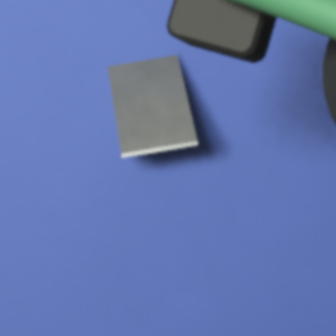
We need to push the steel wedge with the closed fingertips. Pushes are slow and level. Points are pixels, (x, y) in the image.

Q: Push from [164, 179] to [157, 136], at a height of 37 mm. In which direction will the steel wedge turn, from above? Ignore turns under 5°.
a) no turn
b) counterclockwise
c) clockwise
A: a
